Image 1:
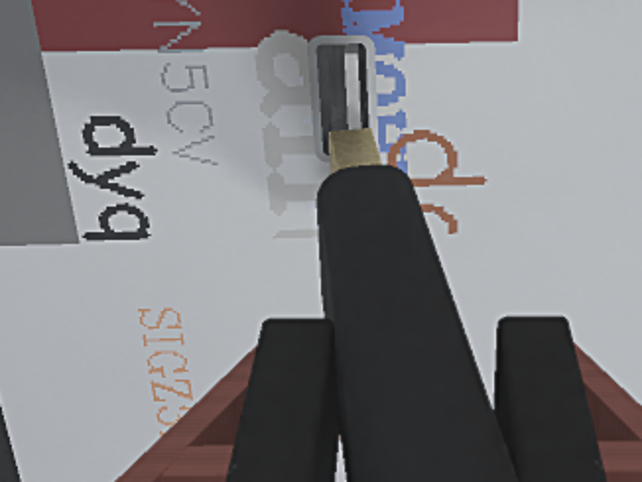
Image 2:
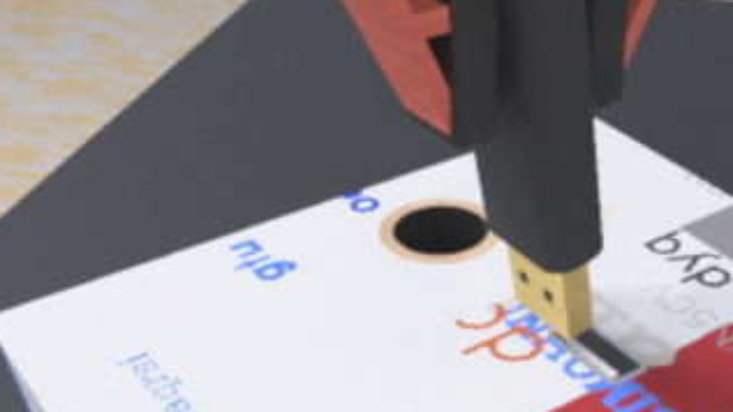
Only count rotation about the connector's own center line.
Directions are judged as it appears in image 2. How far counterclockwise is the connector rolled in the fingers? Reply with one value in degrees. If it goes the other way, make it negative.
0
